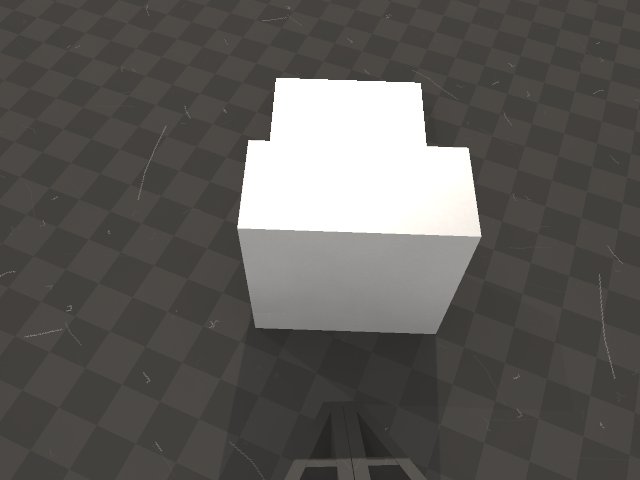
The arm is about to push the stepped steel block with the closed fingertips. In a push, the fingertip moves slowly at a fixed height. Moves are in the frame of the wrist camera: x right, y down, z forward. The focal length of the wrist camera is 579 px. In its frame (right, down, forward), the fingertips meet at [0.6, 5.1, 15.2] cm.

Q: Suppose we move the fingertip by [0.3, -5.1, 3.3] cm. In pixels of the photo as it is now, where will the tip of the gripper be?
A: [347, 239]

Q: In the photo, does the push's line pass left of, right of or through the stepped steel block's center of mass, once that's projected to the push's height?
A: Through it

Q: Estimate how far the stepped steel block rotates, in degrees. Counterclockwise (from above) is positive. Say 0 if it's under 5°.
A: 0

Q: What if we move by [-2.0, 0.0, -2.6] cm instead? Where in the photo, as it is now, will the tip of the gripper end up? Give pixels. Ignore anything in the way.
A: [253, 472]
